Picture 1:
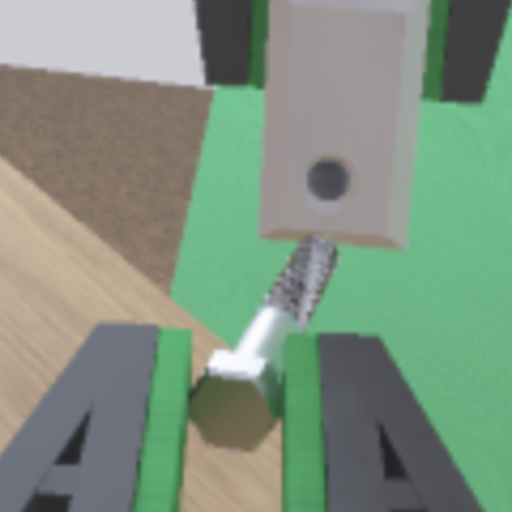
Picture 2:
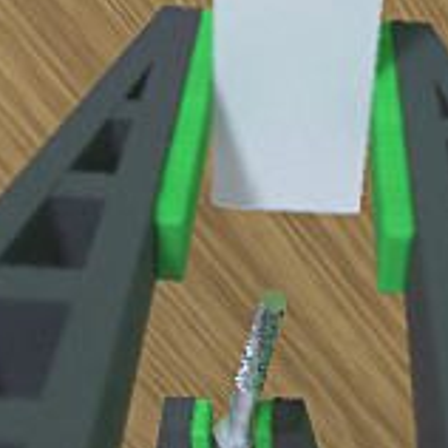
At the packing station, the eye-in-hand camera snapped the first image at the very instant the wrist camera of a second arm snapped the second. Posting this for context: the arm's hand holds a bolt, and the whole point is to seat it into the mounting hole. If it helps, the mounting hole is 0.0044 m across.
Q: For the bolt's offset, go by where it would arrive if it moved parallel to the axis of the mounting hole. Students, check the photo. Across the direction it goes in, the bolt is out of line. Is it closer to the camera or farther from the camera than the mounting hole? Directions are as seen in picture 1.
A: Closer
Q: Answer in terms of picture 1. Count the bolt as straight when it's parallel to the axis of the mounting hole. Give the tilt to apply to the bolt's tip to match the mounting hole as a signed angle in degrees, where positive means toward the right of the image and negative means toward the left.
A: -9°
